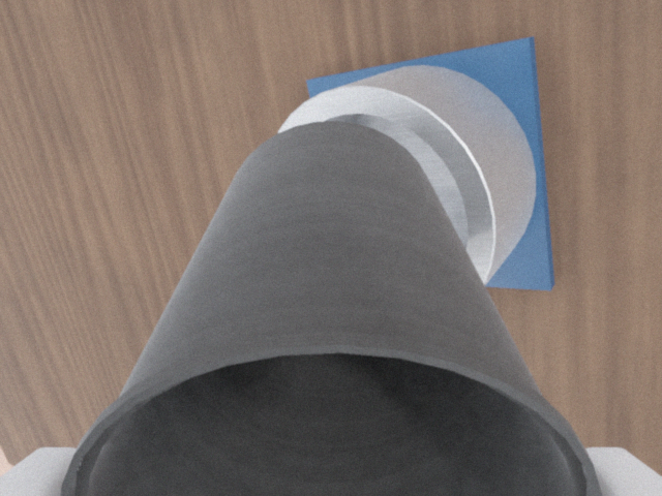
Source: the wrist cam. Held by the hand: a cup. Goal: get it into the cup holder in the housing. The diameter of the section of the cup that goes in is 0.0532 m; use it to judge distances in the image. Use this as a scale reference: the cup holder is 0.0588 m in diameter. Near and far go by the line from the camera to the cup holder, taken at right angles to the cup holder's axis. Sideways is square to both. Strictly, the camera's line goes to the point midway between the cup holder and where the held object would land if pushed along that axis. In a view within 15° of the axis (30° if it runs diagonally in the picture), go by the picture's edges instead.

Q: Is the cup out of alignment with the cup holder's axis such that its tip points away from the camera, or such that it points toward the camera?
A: away
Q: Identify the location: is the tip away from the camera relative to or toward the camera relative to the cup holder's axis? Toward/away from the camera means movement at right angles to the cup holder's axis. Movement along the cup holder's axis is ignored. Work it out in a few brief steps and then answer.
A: Tip at (331, 222), cup holder at (366, 219)
Gap along the axis ≈ 16.2 mm
Pushed straight in, it lands at (362, 201)
Its miss has a component of 7.0 px toward the camera
Scale that way ≈ 2.91 px/mm
Offset = 7.0 / 2.91 = 2.4 mm
=> toward
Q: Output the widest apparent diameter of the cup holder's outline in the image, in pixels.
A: 212 px
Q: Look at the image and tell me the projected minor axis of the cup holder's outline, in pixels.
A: 170 px
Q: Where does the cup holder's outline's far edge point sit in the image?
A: (303, 260)
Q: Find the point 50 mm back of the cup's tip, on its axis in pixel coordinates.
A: (331, 356)
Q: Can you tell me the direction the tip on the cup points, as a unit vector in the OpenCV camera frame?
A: [0.00, -0.52, 0.86]
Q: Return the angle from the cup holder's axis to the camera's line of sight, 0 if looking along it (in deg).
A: 37°
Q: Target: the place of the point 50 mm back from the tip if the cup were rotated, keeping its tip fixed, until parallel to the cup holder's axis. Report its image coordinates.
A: (187, 315)
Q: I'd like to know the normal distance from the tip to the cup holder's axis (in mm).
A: 5.2 mm
